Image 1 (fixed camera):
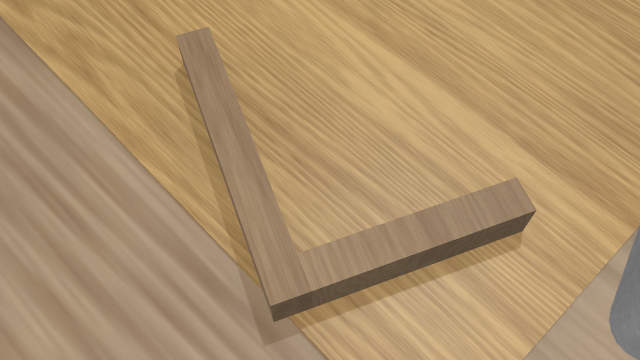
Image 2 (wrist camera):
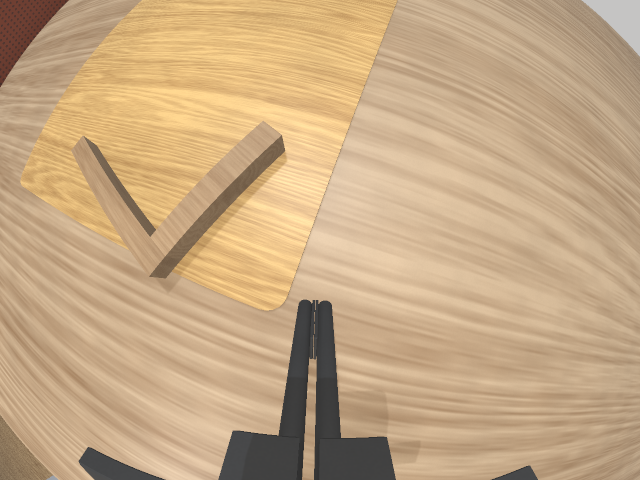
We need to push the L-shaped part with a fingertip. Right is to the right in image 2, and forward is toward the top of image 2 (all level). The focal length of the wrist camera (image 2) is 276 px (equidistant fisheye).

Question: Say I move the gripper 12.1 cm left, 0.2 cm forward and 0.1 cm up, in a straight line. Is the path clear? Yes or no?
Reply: Yes

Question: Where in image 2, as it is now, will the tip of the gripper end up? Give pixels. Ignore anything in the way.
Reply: (112, 293)
